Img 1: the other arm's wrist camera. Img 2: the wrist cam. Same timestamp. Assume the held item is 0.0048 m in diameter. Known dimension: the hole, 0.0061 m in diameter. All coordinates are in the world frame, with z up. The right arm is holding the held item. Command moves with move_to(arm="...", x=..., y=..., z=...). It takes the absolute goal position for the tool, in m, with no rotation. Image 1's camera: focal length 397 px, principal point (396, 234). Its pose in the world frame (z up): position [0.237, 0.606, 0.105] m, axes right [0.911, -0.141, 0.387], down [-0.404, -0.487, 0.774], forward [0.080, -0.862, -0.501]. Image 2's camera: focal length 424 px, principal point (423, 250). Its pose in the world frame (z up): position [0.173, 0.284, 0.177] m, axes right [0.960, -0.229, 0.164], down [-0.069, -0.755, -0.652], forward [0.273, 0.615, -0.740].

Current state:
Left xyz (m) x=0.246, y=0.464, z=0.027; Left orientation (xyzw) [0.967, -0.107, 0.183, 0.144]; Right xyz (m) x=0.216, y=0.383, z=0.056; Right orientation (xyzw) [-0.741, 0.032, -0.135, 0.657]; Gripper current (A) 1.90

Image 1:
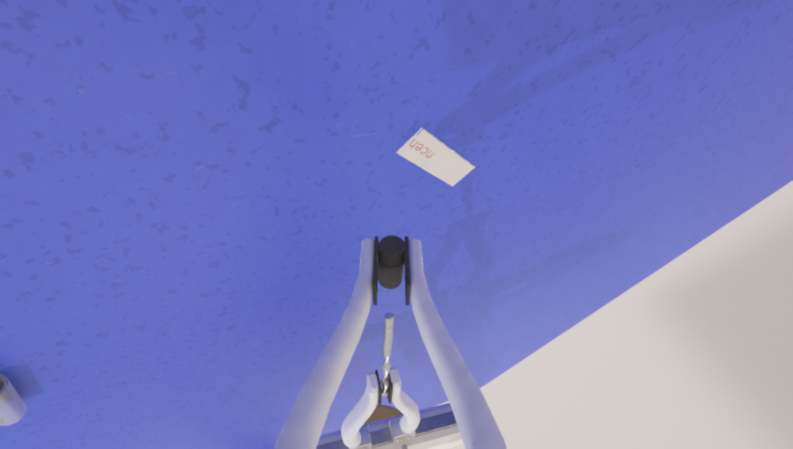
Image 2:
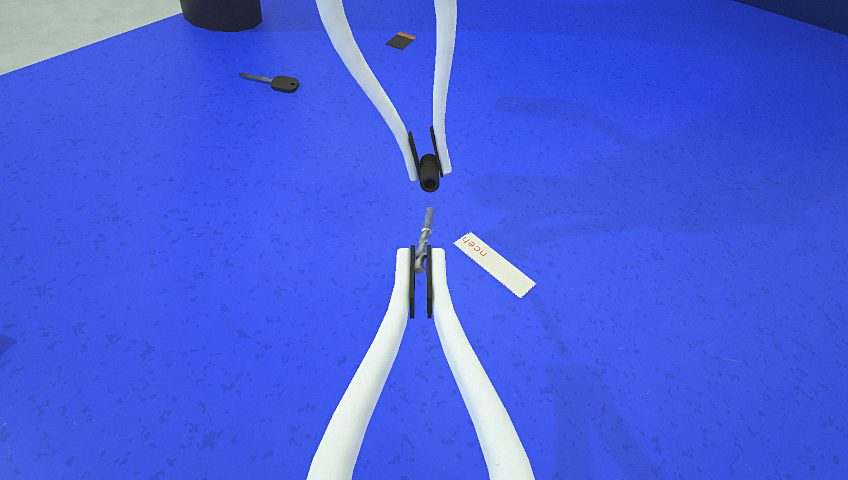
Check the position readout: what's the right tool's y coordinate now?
0.383 m
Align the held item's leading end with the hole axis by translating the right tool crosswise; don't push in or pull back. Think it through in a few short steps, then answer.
Now at x=0.216, y=0.383, z=0.056
Move by x=0.001, y=0.000, z=-0.003
x: 0.216 + 0.001 = 0.217
y: 0.383 + 0.000 = 0.383
z: 0.056 - 0.003 = 0.053
So: move_to(arm="right", x=0.217, y=0.383, z=0.053)
